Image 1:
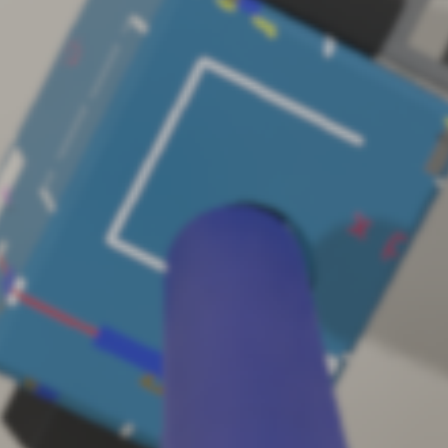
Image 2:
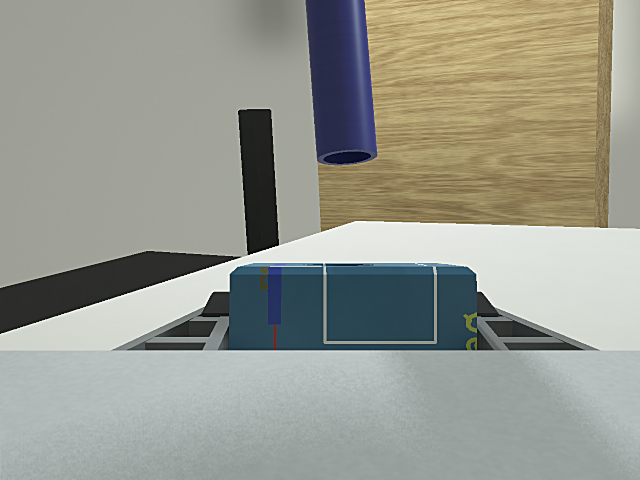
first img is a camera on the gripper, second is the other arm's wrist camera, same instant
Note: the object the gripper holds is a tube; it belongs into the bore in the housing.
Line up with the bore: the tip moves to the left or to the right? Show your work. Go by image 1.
Tip at (234, 274), bore at (243, 274)
Gap along the axis ≈ 23.4 mm
Pushed straight in, it lands at (199, 230)
Its miss has a component of 44.3 px to the left
Scale that way ≈ 9.55 px/mm
Offset = 44.3 / 9.55 = 4.6 mm
So: right

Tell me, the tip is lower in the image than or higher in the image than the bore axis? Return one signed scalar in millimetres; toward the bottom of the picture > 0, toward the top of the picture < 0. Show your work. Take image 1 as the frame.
Tip at (234, 274), bore at (243, 274)
Gap along the axis ≈ 23.4 mm
Pushed straight in, it lands at (199, 230)
Its miss has a component of 45.1 px toward the top of the picture
Scale that way ≈ 9.49 px/mm
Offset = 45.1 / 9.49 = 4.8 mm
So: -4.8

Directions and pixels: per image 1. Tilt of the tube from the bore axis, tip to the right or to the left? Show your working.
Tip at (234, 274)
50 mm back along its center line: (249, 410)
If it were straight, that would be at (335, 402)
The difference has a component of 84.5 px to the left
At about 12.87 px/mm, that's 84.5 / 12.87 = 6.6 mm
Its back end leans asin(6.6 / 50) = 8° that way, so its tip points to the right
So: right
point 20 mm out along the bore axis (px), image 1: (276, 314)
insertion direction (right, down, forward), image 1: [-0.13, -0.21, 0.97]
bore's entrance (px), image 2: (338, 264)
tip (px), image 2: (347, 157)
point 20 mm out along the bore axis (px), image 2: (338, 169)
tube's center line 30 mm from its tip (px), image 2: (337, 28)
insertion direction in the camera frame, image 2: [0.00, 1.00, -0.01]
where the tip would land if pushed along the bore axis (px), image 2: (347, 264)

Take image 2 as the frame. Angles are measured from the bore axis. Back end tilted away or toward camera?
away

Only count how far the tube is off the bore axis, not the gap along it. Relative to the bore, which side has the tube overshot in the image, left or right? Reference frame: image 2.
Right

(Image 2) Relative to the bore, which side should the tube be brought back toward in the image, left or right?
Left
